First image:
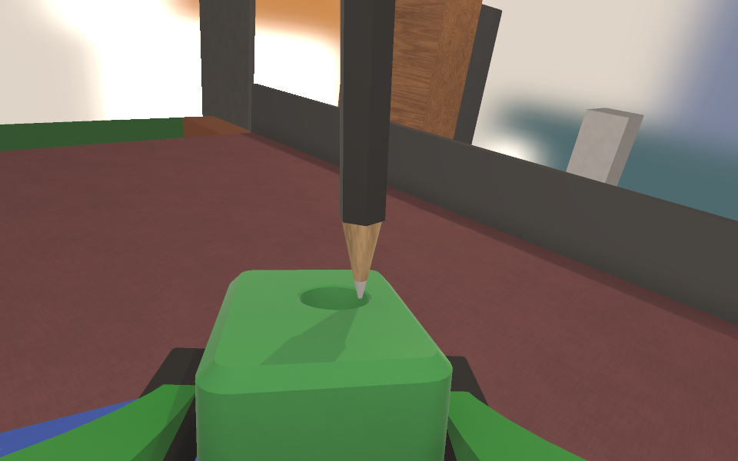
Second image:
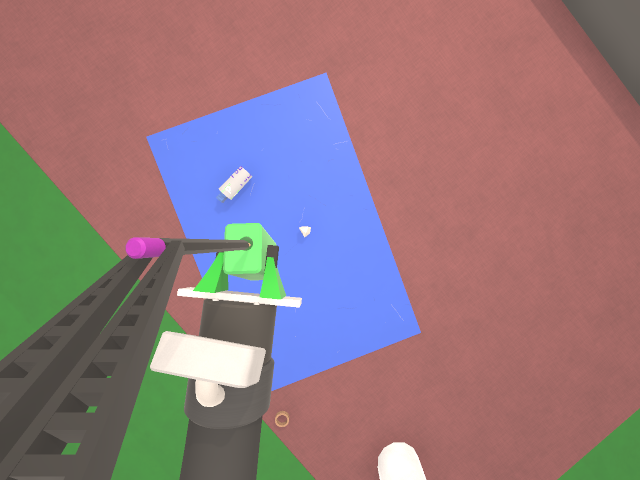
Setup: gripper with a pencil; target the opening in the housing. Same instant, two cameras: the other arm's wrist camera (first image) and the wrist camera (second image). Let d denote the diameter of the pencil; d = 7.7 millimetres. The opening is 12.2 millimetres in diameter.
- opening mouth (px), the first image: [334, 296]
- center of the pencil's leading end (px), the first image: [360, 297]
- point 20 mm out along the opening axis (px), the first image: [339, 180]
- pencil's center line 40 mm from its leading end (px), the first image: [366, 45]
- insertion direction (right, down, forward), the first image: [-0.05, 0.98, 0.19]
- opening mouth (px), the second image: [245, 243]
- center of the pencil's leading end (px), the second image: [250, 244]
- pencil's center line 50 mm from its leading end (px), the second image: [226, 245]
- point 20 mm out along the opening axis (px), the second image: [238, 238]
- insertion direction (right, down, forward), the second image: [0.00, 0.22, 0.98]
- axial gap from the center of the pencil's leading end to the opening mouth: 0.2 mm
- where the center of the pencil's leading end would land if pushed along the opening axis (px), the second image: [250, 244]
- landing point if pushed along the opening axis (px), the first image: [360, 298]
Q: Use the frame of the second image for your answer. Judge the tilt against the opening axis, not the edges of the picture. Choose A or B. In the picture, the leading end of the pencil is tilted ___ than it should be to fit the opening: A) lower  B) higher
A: B
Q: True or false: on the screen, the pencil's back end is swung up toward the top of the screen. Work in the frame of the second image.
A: False
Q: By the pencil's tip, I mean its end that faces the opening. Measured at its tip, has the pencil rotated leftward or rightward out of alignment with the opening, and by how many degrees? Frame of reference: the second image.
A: Rightward, 3°
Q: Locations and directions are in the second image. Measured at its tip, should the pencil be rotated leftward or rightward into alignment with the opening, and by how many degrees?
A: Leftward, 3°
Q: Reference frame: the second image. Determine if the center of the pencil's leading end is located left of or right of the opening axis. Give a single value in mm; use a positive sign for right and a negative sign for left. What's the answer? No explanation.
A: 4.3
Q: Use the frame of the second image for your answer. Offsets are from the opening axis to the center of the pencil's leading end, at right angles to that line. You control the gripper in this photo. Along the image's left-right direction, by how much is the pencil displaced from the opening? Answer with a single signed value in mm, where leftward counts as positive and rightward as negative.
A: -4.3 mm
